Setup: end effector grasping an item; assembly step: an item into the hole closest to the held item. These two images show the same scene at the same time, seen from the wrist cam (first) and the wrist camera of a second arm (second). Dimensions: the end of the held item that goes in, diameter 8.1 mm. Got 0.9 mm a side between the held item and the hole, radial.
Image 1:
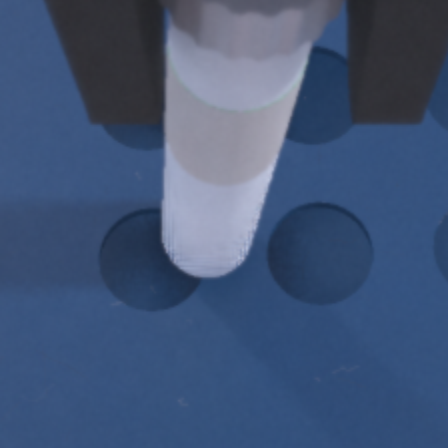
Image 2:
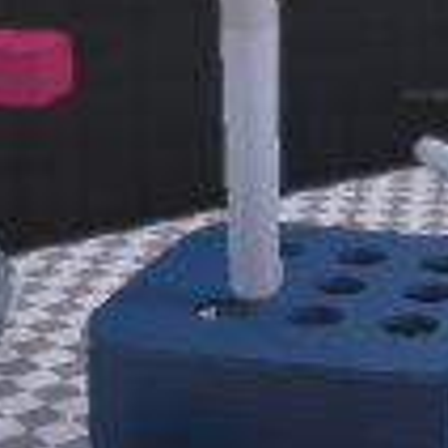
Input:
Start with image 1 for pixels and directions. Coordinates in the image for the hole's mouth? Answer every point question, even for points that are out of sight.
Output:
[152, 259]

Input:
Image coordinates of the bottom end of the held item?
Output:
[207, 234]

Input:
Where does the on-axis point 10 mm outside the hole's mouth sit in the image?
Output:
[148, 227]

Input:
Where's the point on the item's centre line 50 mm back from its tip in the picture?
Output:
[227, 107]

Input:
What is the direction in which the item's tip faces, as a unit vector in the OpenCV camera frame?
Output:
[-0.06, 0.11, 0.99]

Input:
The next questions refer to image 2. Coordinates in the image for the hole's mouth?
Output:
[223, 308]

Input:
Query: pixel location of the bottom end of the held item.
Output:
[255, 287]

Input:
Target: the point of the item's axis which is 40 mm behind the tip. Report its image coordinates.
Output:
[249, 50]

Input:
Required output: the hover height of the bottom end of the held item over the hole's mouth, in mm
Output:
3.6 mm

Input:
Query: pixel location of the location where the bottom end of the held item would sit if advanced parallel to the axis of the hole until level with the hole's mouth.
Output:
[255, 308]

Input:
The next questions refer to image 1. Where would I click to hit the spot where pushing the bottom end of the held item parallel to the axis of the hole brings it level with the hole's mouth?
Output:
[207, 246]

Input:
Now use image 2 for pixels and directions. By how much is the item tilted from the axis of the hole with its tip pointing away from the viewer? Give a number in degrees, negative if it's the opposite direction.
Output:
7.6

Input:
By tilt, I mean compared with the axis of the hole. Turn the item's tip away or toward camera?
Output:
toward

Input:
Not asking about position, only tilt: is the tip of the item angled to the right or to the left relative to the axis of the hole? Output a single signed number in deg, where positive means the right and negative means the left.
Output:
0.7

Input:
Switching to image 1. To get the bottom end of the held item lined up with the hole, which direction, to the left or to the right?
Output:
left

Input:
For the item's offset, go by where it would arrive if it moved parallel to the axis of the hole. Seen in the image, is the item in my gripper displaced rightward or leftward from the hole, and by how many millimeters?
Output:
Rightward, 5.1 mm

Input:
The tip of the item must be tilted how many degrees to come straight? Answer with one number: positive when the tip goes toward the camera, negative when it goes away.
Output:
+7.4°

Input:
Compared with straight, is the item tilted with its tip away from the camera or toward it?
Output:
It's tilted with its tip away from the camera.
